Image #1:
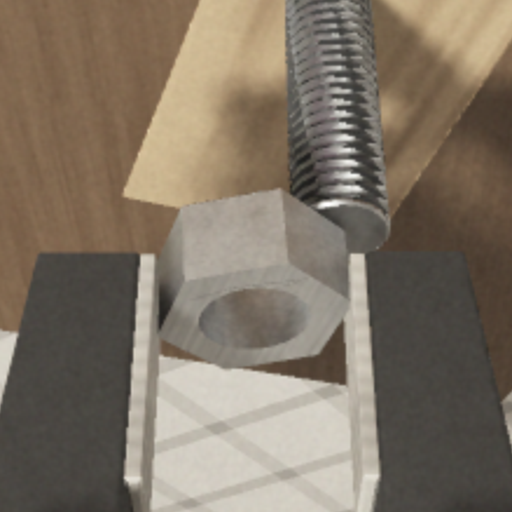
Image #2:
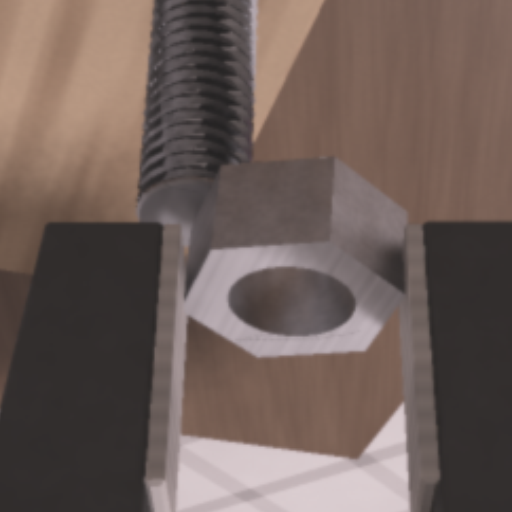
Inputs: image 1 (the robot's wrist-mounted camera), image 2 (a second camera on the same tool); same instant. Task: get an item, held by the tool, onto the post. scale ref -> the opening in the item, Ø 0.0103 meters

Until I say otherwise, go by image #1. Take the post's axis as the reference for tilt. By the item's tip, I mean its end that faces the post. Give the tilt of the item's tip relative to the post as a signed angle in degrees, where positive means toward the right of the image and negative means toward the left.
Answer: -4°
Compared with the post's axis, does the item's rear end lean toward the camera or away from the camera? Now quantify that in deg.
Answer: 0°
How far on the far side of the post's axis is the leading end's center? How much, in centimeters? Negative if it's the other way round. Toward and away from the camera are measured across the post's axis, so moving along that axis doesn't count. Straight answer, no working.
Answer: +0.04
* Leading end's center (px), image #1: (249, 244)
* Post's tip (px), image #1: (340, 233)
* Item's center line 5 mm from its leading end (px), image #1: (252, 287)
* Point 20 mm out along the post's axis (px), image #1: (351, 421)
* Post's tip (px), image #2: (193, 216)
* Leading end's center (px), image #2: (298, 217)
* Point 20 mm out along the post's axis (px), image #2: (181, 431)
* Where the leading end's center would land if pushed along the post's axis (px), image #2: (298, 210)
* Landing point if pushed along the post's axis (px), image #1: (249, 238)
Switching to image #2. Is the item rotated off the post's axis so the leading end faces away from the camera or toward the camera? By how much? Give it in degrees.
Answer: 0°
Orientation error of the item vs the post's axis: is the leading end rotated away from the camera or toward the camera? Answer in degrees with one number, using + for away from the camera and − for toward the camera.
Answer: 0
